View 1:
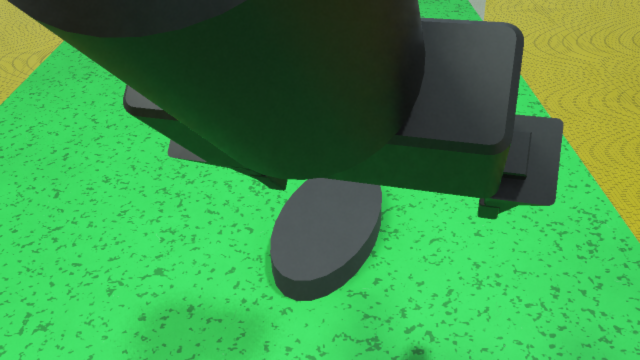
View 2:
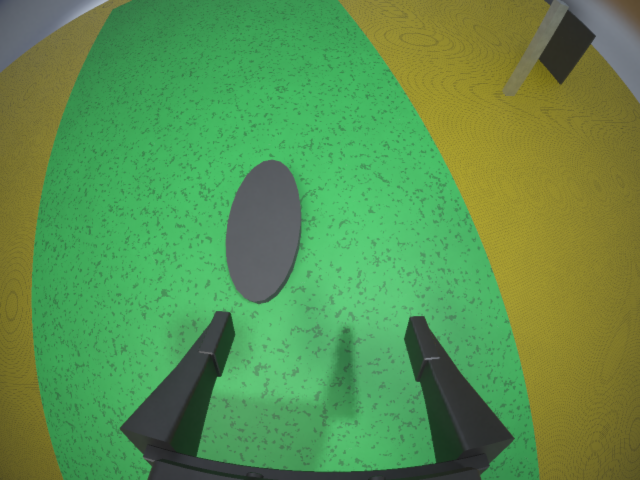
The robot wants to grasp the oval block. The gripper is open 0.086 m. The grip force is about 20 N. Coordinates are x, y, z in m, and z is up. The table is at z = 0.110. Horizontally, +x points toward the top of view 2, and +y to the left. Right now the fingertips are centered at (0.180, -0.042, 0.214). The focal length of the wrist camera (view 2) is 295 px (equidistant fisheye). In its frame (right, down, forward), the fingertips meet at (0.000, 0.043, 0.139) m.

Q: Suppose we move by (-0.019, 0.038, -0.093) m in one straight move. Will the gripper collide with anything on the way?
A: No
